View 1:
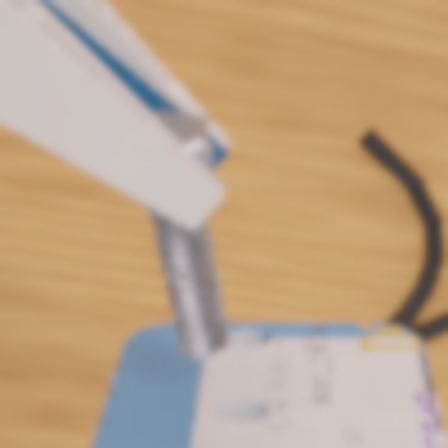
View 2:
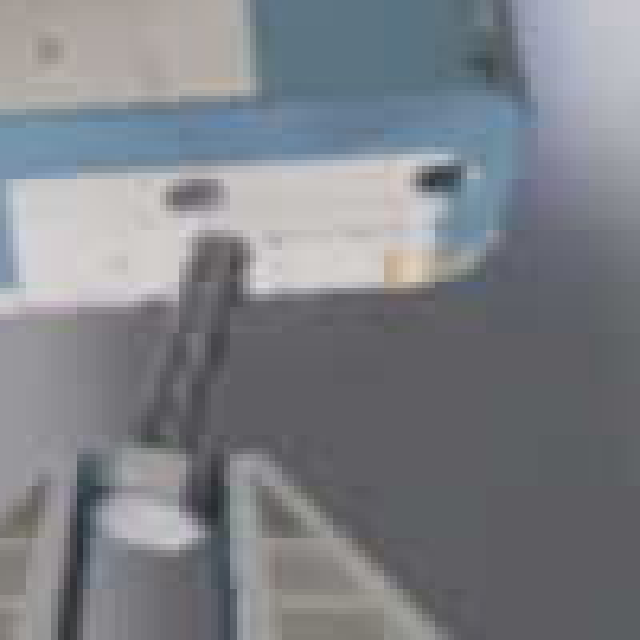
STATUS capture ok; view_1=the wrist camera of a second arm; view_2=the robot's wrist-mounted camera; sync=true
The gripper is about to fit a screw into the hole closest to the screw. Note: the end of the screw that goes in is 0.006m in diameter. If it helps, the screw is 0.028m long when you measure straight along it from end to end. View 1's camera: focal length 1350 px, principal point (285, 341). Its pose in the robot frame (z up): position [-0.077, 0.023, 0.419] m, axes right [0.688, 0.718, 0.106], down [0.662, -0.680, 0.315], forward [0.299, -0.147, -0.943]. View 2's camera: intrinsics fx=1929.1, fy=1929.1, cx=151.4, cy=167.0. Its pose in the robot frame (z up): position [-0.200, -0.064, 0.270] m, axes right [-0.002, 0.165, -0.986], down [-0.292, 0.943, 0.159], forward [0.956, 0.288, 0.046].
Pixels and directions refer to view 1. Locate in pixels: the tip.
(205, 342)

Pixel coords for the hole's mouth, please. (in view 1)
(241, 410)

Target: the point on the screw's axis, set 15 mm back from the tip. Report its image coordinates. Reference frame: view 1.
(182, 235)

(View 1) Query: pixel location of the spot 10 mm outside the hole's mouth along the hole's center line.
(240, 329)

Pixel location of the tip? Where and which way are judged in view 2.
(221, 249)

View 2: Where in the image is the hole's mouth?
(197, 195)

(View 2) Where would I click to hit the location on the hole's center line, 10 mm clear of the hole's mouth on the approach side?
(206, 292)

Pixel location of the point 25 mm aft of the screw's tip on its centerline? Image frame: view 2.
(153, 494)

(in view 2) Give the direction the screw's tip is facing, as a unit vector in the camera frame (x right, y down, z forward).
[0.24, -0.77, 0.58]

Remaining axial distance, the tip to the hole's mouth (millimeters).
7.8 mm

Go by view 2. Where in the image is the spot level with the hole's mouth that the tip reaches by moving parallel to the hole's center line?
(213, 173)

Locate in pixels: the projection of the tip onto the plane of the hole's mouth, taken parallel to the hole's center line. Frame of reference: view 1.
(207, 405)

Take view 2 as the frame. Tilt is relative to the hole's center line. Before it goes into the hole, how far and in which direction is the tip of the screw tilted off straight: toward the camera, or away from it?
8.9° away from the camera

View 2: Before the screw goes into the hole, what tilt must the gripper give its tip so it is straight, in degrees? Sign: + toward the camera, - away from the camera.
+8.9°

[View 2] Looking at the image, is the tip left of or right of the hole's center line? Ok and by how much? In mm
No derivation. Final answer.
right, 1.7 mm

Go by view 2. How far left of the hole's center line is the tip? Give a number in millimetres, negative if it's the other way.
-1.7

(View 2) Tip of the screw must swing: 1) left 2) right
1

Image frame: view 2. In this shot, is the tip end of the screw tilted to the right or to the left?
It's tilted to the right.

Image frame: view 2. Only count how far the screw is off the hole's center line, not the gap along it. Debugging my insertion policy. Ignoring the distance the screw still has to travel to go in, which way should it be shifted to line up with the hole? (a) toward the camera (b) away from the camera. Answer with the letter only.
b
